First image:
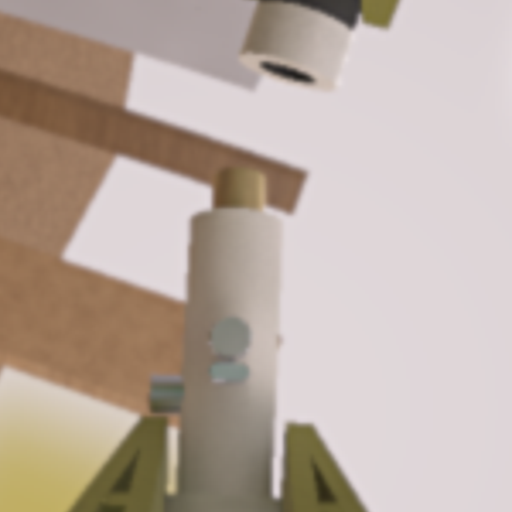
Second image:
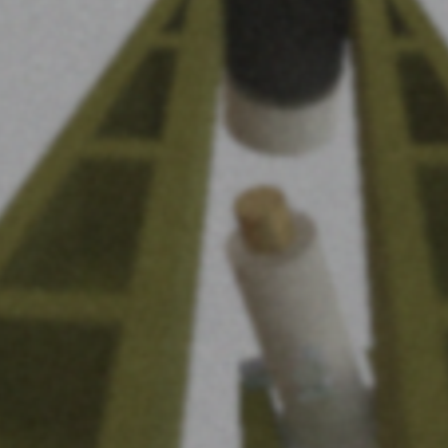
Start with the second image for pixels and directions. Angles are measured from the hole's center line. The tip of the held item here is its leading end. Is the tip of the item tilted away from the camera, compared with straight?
Yes

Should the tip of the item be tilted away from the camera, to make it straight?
No

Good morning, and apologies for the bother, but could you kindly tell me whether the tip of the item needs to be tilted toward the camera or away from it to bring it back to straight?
Toward

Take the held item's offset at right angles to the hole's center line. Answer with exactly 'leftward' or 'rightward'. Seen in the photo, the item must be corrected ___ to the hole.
rightward

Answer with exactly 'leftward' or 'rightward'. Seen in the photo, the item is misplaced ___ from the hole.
leftward

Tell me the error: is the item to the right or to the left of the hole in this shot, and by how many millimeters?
To the left, 2.0 millimeters

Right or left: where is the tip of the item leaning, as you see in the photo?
left

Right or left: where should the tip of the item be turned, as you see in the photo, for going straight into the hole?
right

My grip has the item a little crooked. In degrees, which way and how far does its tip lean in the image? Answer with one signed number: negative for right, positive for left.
17°
